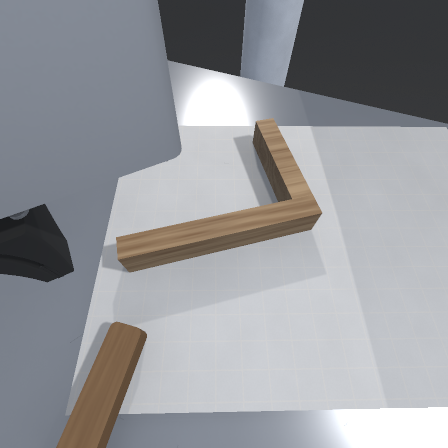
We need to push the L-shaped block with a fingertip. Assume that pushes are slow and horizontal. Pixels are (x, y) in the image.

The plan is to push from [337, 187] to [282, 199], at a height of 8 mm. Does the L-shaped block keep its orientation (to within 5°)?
Yes
